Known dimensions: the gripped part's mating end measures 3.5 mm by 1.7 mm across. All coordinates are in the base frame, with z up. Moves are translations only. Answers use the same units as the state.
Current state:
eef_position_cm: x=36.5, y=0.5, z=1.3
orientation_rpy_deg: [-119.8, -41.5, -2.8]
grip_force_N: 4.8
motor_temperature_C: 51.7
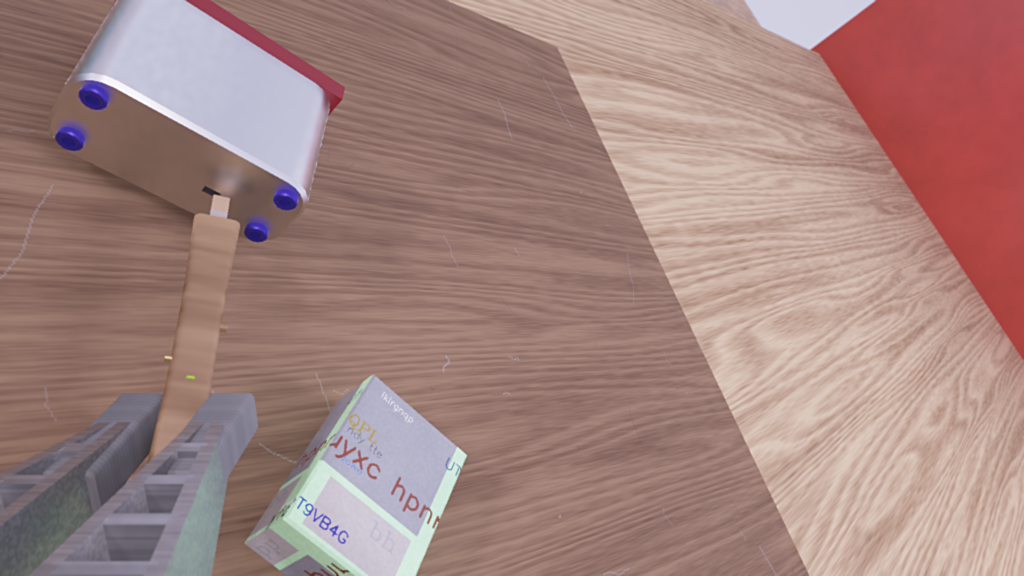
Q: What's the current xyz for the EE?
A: x=36.5, y=0.5, z=1.3
